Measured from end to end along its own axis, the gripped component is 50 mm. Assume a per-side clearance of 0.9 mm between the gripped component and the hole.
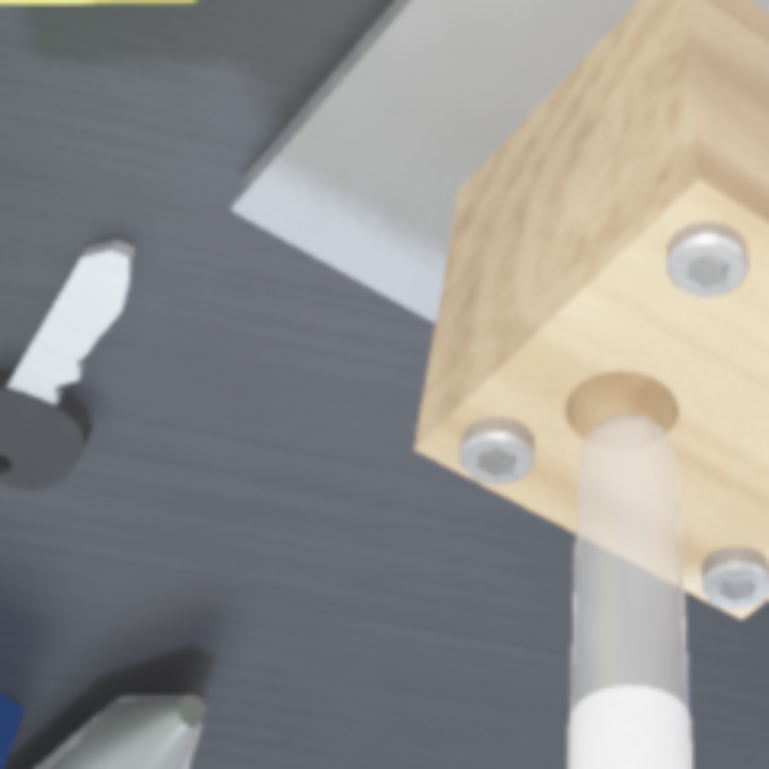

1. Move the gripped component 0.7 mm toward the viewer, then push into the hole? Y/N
No. That move goes the wrong way. Shift the gripped component 0.7 mm away from the viewer. Then push it straight in.
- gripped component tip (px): (627, 427)
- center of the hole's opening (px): (621, 411)
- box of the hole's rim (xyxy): [564, 370, 678, 450]
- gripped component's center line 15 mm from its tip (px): (629, 589)
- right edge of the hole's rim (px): (678, 411)
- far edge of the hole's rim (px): (621, 450)
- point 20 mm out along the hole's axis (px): (620, 628)
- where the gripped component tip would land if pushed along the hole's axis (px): (627, 406)
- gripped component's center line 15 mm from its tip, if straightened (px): (627, 589)
